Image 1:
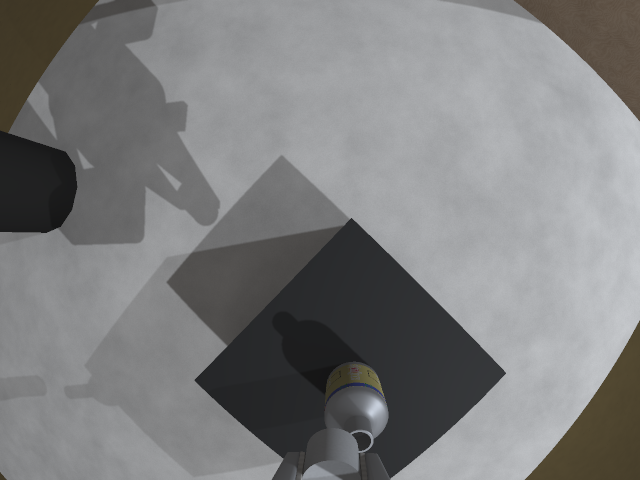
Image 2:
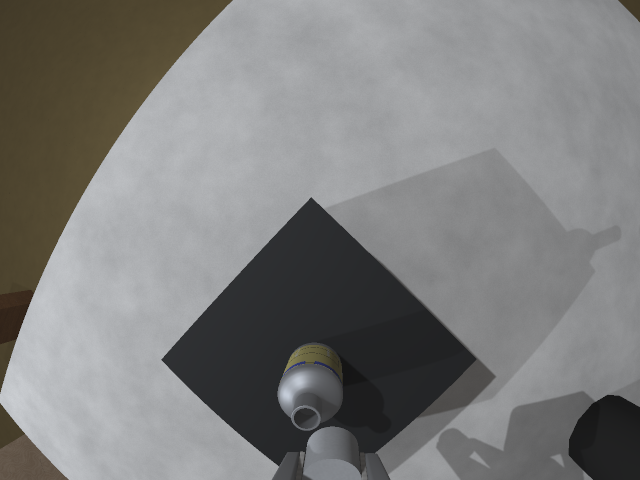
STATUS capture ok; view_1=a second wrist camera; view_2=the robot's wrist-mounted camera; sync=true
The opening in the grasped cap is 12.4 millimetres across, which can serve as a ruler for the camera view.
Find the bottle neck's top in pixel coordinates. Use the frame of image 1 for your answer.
[359, 441]
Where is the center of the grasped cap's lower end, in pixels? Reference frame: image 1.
[332, 448]
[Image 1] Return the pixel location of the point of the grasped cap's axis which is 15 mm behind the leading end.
[331, 474]
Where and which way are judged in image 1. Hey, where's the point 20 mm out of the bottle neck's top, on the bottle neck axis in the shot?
[362, 472]
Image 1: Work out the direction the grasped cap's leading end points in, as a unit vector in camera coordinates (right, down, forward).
[0.04, 0.00, 1.00]
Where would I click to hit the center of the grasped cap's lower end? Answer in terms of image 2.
[332, 447]
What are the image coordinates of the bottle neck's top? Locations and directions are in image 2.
[306, 418]
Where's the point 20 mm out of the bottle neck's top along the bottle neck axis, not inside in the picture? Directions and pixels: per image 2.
[300, 447]
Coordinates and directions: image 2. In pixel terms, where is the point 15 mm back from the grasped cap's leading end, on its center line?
[331, 472]
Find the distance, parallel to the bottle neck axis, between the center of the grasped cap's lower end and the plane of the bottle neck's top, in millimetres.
12 mm
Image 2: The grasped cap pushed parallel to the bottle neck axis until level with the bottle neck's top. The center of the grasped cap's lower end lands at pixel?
[332, 430]
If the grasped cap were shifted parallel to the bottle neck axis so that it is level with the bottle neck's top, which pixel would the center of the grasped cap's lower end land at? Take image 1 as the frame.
[332, 431]
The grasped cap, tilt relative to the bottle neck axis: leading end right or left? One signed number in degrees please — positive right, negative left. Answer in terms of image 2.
0
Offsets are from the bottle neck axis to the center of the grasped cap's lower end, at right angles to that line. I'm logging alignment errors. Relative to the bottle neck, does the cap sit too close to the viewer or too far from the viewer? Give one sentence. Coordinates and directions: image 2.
It sits too far from the viewer.
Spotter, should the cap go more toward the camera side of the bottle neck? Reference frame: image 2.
Yes
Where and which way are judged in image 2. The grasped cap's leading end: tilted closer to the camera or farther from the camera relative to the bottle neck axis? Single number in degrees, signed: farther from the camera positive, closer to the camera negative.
0
